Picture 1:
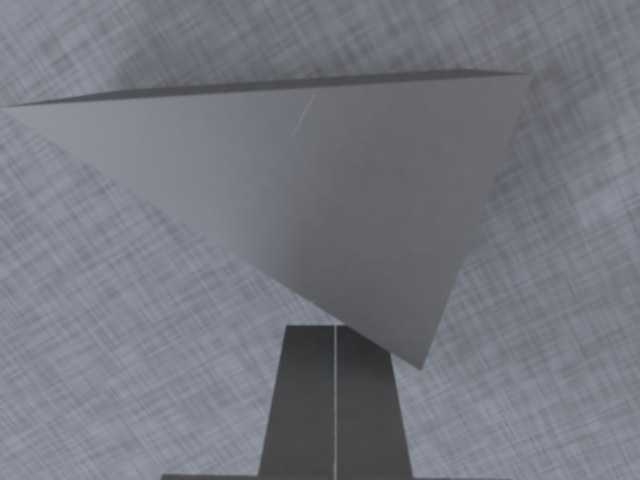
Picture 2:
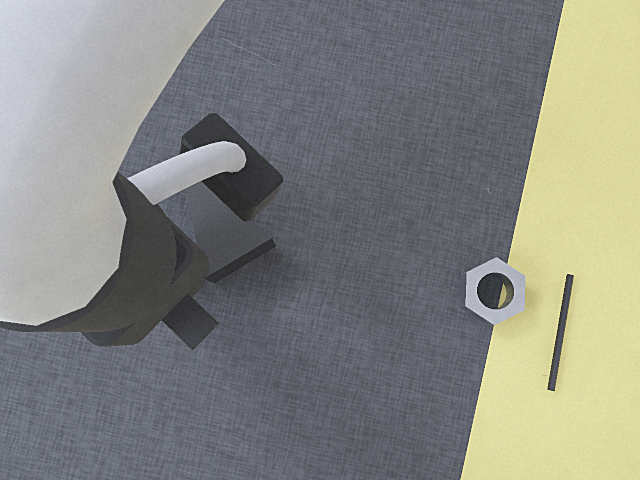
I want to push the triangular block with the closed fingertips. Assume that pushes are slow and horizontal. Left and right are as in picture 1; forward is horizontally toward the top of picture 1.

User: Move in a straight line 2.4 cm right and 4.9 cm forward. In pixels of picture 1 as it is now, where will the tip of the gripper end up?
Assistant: (463, 142)

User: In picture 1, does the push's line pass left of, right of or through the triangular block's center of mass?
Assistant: Right of it

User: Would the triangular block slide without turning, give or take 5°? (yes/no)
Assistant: no

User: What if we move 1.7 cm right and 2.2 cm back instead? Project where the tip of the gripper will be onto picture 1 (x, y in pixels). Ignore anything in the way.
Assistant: (407, 450)

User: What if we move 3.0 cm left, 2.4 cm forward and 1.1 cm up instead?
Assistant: (176, 282)

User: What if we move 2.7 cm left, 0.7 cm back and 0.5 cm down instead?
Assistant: (217, 380)
